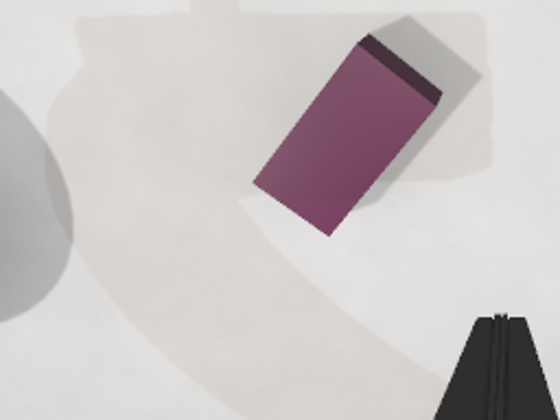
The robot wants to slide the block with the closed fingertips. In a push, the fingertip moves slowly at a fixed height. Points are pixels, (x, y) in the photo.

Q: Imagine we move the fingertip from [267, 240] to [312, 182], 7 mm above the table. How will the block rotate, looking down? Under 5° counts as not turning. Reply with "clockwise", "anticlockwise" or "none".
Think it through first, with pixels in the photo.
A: In the photo, it goes mostly up.
The center of mass is at [348, 136]. Projected to the push's height, it's at [351, 132].
The push's line passes through the center of mass.
Pushing up, through the center of mass, slides it with almost no turn.
Answer: none
